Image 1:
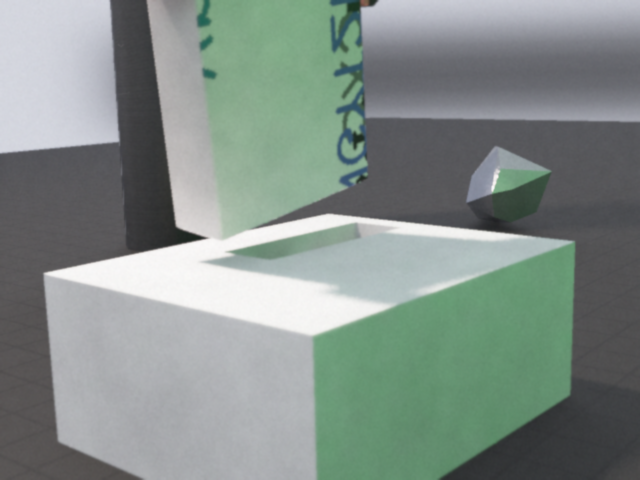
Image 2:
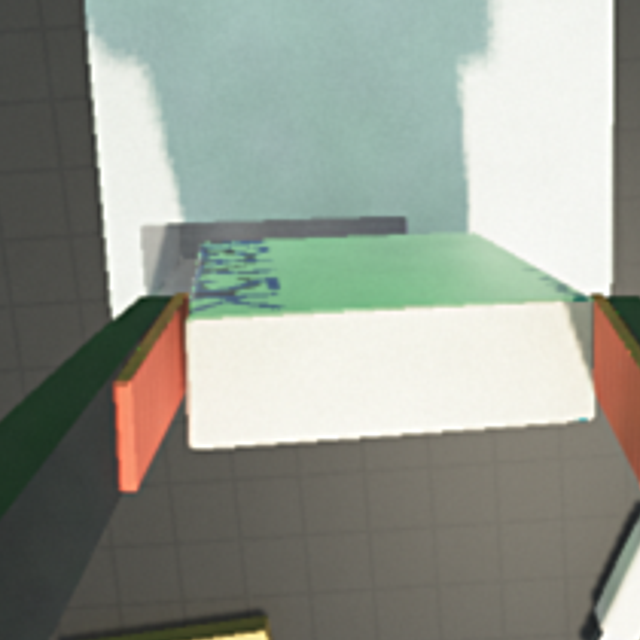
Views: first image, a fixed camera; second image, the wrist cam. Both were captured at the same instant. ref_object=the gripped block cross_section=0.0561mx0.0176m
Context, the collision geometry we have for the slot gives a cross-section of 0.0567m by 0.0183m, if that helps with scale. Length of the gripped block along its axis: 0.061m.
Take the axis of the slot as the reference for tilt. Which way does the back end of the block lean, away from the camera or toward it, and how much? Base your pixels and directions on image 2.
Toward the camera, 9 degrees.
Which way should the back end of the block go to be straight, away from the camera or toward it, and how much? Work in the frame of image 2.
Away from the camera, 9 degrees.
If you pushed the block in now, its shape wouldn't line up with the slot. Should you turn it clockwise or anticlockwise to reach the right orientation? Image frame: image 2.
Turn it anticlockwise.
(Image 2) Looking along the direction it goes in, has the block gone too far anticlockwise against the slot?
No
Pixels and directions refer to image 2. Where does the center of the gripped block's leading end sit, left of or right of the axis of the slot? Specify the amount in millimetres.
right, 14.6 mm
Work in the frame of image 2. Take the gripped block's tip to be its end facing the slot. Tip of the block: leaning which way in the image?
Left
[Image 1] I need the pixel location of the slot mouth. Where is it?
(317, 239)
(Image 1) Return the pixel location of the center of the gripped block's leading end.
(277, 202)
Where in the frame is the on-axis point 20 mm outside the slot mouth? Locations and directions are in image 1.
(315, 168)
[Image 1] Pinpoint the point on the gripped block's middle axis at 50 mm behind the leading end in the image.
(261, 10)
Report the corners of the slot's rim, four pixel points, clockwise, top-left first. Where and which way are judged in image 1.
(221, 252), (354, 221), (402, 227), (271, 260)
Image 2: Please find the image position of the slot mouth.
(275, 261)
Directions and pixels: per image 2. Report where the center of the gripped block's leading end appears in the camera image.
(343, 280)
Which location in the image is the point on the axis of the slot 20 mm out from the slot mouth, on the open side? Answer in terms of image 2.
(263, 292)
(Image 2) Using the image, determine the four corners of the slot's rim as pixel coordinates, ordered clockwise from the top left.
(138, 224), (407, 215), (410, 298), (145, 307)
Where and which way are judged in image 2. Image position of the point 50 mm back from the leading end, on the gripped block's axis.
(385, 348)
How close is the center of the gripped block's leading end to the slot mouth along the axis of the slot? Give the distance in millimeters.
12.3 mm
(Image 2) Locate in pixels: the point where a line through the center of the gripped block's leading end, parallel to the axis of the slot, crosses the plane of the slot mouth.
(346, 262)
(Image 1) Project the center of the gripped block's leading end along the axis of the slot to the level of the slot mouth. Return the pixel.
(279, 247)
